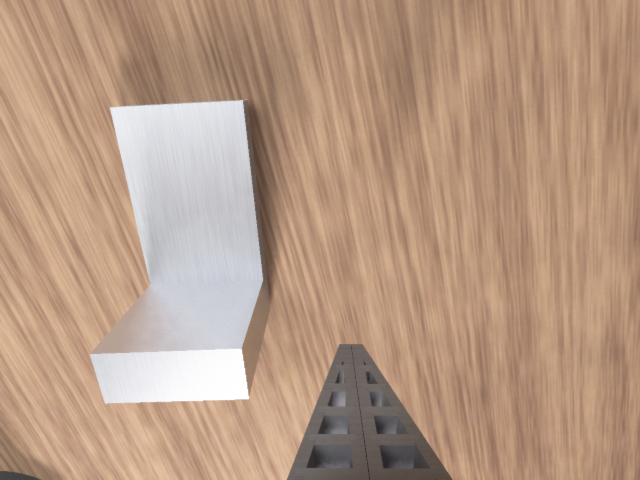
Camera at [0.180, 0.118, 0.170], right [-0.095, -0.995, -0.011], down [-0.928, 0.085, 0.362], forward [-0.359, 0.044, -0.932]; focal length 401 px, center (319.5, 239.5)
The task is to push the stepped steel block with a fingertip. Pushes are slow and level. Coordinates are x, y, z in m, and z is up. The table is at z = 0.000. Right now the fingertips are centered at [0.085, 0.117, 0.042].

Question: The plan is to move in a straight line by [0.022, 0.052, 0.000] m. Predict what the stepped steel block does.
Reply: It slides along with almost no turn.

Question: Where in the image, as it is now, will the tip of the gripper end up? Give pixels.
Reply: [205, 310]

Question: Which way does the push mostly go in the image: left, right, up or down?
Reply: left

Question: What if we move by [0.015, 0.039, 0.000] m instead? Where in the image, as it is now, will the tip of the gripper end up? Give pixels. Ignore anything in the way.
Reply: [243, 325]

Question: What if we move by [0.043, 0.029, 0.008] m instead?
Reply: [254, 263]

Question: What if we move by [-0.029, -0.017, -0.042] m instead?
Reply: [382, 344]

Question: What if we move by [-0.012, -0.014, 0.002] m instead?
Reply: [388, 376]

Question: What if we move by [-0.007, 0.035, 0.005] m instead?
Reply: [262, 378]
